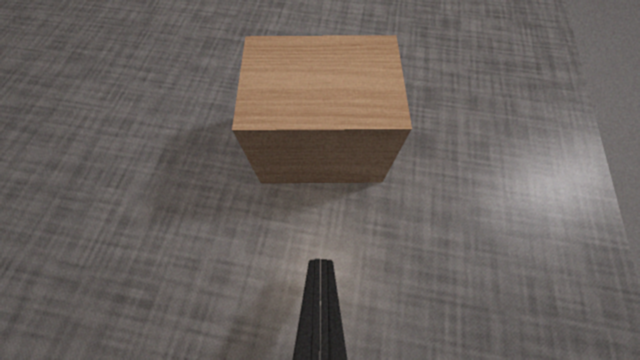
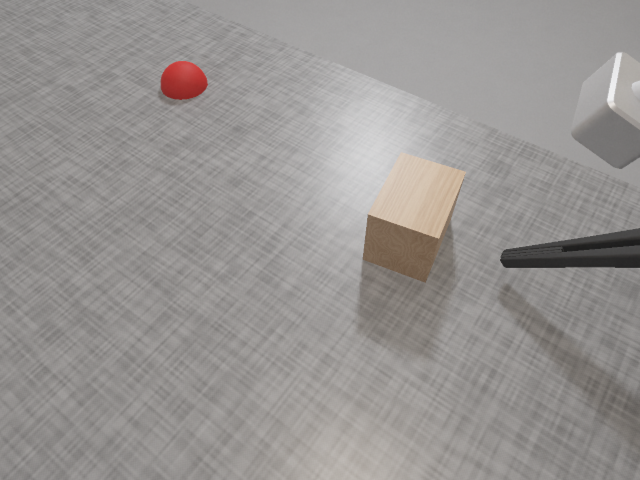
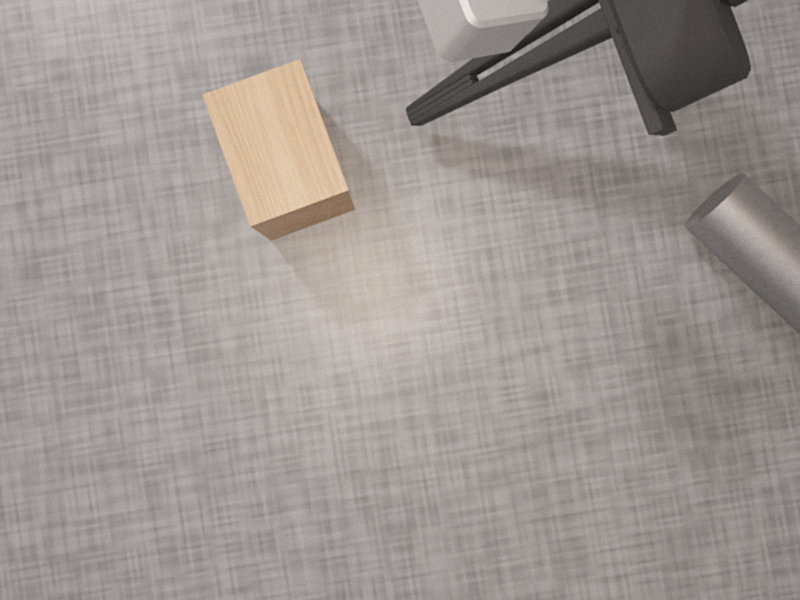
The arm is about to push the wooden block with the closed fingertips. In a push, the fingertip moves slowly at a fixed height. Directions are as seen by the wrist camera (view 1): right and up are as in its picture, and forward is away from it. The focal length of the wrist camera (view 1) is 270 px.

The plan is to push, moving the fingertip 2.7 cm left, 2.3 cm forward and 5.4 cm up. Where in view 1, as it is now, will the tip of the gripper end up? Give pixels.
(267, 142)

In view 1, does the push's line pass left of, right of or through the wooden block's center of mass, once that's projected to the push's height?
Left of it

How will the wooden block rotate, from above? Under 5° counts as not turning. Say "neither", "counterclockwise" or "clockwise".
clockwise
